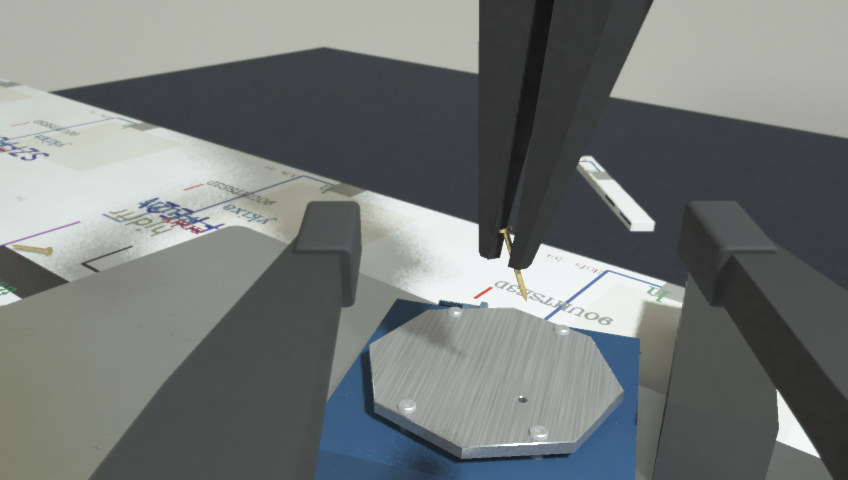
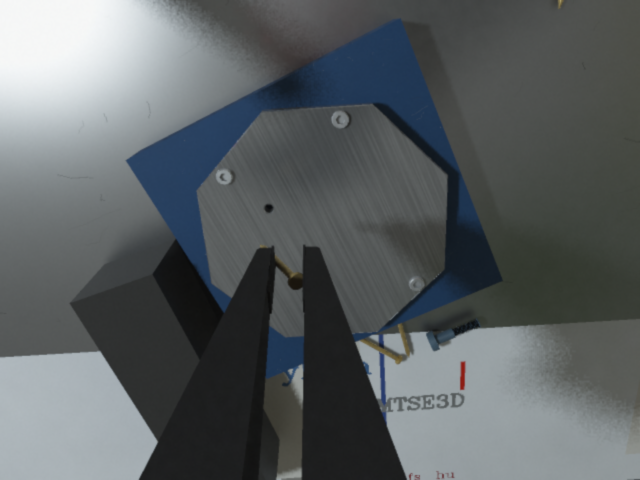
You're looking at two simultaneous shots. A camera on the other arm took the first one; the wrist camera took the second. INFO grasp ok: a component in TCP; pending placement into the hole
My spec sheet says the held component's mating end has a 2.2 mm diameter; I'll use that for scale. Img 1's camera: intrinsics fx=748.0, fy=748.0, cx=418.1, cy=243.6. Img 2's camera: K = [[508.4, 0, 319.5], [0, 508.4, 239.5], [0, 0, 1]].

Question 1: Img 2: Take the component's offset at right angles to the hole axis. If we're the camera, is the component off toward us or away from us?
toward us
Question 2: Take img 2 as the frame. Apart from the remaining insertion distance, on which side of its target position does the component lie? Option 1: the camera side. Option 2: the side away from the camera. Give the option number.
1
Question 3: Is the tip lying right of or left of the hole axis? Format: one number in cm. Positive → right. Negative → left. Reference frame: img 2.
0.01
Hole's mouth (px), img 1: (522, 399)
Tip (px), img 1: (526, 301)
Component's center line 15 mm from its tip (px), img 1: (514, 260)
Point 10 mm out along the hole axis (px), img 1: (524, 376)
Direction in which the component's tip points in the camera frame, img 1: [0.29, 0.95, 0.07]
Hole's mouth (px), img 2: (268, 208)
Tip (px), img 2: (260, 244)
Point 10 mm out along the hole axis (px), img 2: (266, 217)
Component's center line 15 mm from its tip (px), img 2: (280, 264)
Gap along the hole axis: 4.16 cm
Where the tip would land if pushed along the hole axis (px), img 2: (270, 202)
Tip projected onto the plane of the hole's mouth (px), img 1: (516, 401)
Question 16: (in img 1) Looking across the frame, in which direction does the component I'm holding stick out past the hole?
To the left.
